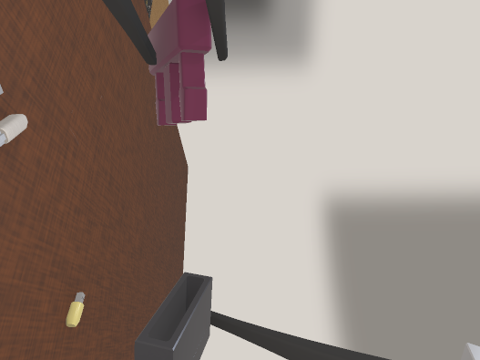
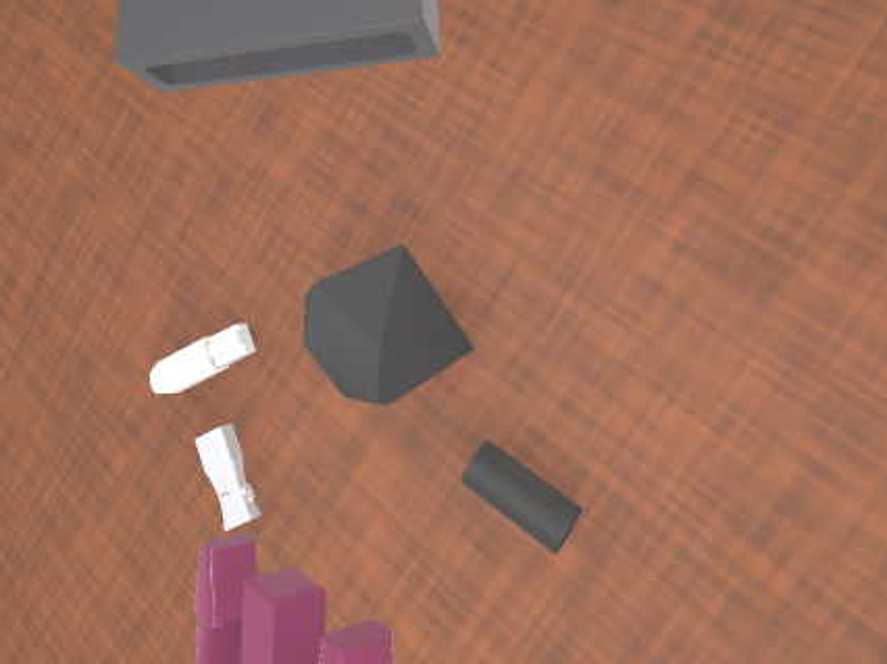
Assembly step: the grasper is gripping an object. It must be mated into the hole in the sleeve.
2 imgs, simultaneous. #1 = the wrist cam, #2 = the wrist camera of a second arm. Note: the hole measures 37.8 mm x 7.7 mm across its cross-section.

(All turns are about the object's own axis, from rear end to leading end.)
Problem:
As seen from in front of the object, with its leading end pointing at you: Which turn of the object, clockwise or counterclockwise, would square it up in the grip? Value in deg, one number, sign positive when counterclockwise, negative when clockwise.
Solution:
30
